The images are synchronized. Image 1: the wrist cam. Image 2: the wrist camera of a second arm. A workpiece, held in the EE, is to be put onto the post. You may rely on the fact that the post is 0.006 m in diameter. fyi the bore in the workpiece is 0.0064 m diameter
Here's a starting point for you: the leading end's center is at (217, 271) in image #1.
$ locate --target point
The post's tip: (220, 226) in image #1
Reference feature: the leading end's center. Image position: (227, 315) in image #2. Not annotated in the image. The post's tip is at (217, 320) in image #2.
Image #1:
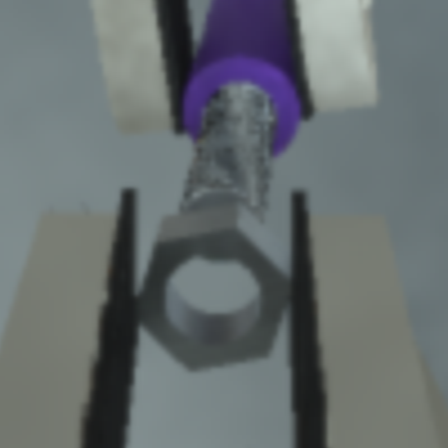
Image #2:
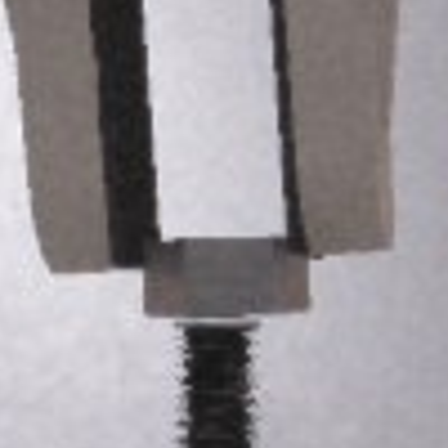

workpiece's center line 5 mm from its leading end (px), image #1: (213, 299)
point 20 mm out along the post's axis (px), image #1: (194, 364)
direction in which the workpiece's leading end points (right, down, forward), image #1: [0.02, -0.27, 0.96]
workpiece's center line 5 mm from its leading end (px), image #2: (225, 239)
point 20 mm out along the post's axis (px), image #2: (215, 8)
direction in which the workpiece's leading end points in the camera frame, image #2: [0.02, 0.99, 0.11]
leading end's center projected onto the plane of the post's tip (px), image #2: (227, 321)
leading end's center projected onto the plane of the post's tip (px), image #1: (218, 268)
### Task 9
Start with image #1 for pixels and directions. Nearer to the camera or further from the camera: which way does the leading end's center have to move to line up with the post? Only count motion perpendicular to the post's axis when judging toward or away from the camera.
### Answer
nearer
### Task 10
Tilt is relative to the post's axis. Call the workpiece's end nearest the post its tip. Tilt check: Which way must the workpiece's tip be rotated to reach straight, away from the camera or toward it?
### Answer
The tip must be rotated 3° toward the camera.
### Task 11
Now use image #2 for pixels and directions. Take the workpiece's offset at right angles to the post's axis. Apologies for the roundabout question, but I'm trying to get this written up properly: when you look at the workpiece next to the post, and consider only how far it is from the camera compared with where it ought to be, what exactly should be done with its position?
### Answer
Move it closer to the camera
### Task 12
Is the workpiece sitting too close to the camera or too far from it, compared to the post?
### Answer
Too far
